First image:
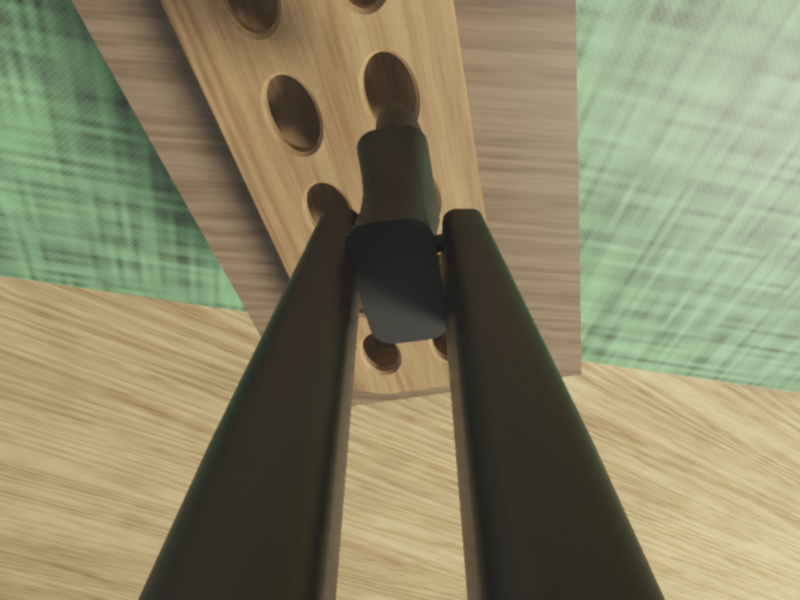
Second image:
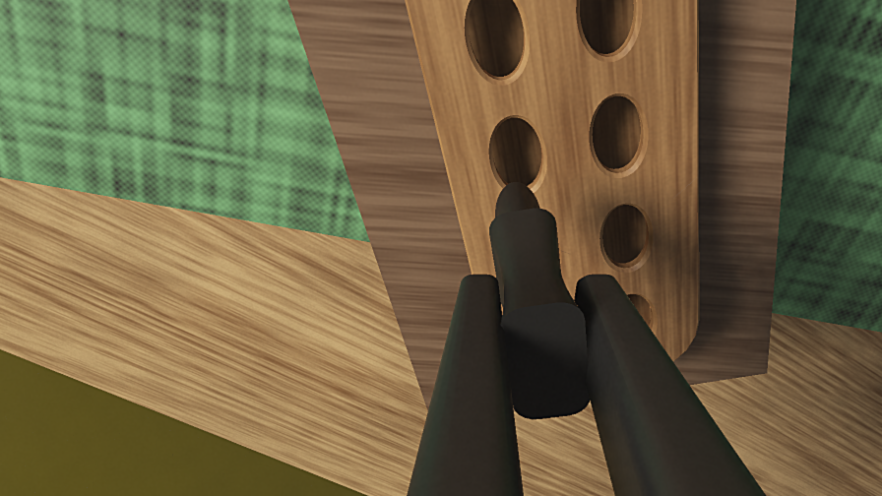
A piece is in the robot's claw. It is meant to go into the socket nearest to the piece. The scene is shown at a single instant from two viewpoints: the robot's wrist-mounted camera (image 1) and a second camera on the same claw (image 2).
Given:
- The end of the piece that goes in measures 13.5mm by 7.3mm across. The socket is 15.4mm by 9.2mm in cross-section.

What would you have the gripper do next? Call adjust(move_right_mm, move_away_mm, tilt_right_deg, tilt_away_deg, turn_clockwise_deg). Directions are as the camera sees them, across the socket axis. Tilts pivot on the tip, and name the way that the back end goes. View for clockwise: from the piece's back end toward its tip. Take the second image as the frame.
adjust(2.1, -0.7, 0, 0, -2)

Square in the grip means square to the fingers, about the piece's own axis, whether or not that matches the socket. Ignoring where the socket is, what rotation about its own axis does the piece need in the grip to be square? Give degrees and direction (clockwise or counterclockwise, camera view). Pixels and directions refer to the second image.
10.0° clockwise

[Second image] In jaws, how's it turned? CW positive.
-10.0°

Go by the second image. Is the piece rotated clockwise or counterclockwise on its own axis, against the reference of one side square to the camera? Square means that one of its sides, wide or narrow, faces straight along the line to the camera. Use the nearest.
clockwise
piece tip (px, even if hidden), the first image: (400, 141)
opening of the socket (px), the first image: (389, 95)
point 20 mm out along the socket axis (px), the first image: (387, 149)
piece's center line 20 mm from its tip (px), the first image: (400, 216)
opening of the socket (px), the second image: (518, 157)
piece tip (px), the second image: (518, 217)
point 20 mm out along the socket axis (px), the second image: (530, 211)
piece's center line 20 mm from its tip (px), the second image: (533, 293)
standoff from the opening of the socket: 20 mm
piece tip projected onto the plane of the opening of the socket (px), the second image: (507, 163)
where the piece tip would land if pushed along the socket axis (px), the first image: (400, 89)
